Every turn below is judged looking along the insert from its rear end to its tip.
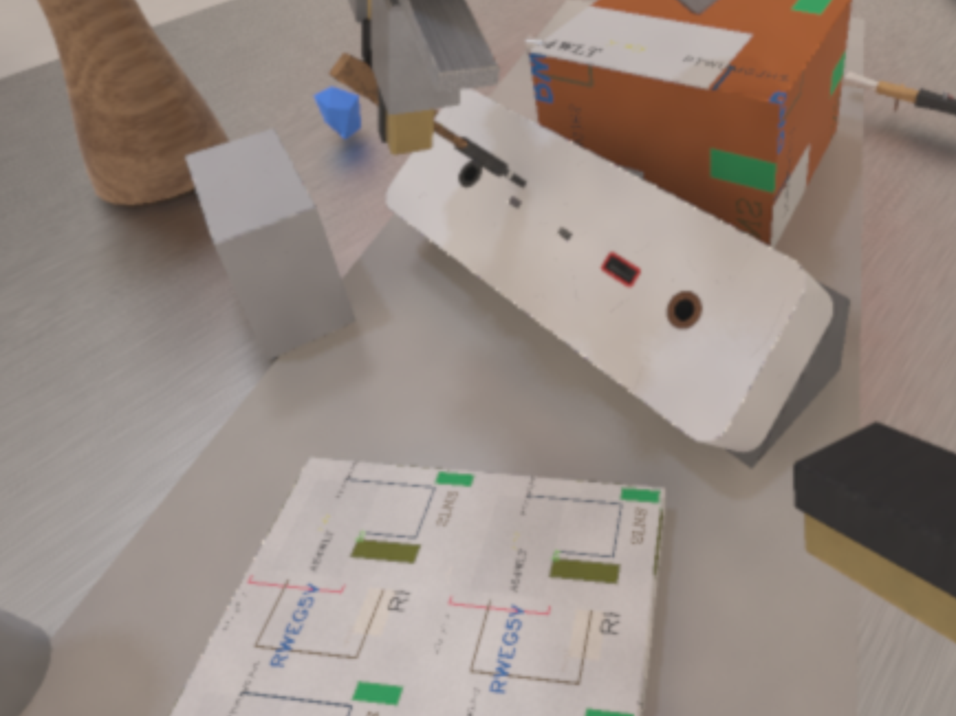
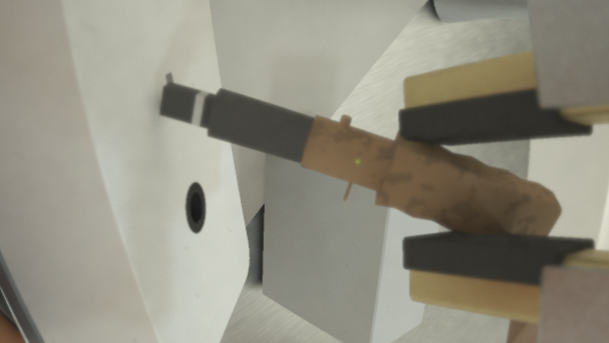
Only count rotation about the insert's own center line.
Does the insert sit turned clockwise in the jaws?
No
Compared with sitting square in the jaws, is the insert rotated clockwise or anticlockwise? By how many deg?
Anticlockwise, 29.7°
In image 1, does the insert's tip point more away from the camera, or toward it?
Away
